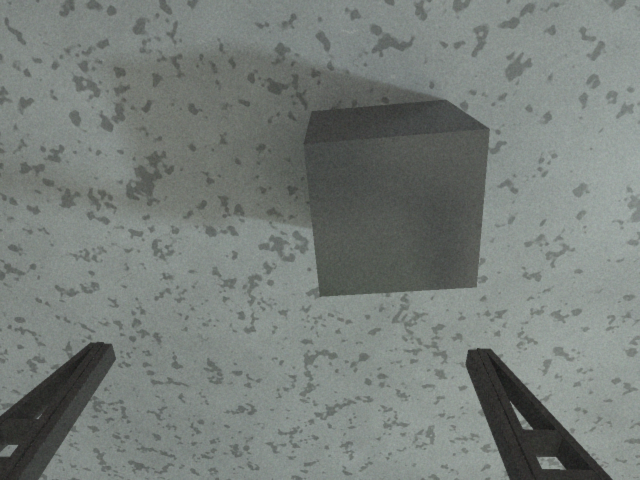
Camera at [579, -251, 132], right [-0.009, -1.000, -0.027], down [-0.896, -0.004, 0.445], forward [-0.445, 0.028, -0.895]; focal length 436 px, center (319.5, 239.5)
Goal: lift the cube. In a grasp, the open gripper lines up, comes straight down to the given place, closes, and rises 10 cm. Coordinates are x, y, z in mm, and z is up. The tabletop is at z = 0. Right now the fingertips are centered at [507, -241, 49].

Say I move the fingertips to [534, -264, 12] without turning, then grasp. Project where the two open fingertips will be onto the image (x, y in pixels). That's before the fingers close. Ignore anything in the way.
[229, 193] and [525, 195]

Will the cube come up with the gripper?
Yes

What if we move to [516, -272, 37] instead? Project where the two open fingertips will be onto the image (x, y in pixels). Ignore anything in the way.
[248, 293] and [584, 298]

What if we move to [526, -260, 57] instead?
[168, 307] and [585, 312]

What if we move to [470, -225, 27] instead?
[121, 390] and [382, 395]
